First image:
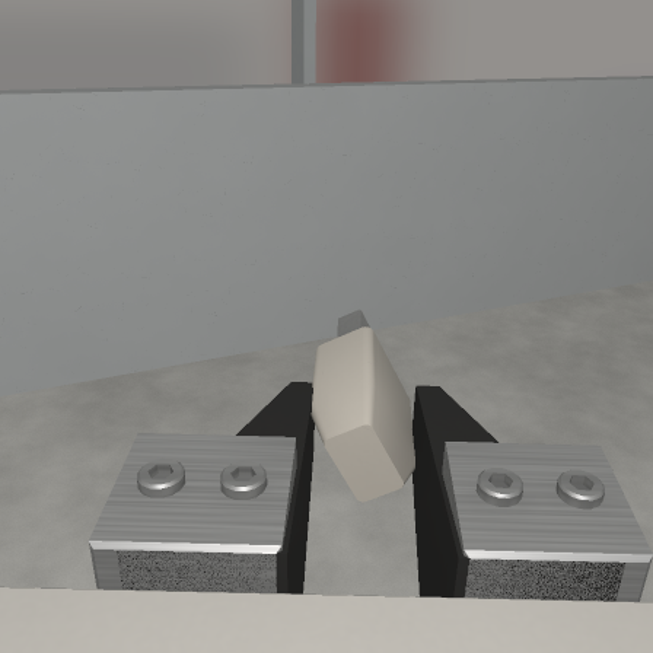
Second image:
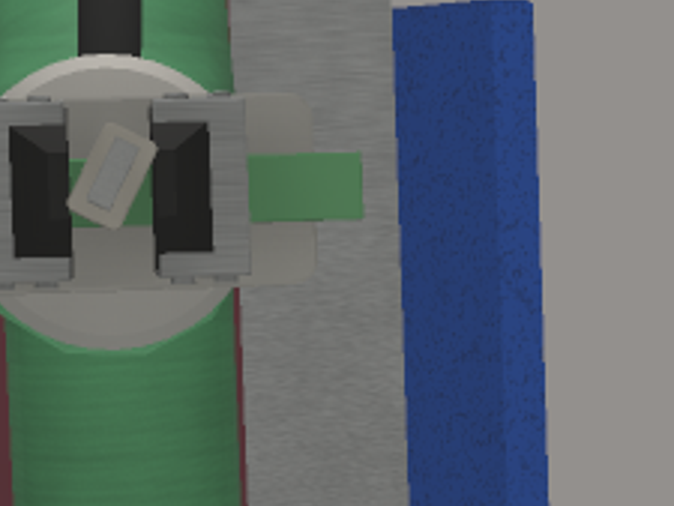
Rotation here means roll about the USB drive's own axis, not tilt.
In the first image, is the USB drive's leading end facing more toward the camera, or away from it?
Away
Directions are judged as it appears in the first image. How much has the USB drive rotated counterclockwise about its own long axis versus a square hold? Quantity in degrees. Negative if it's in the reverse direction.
27
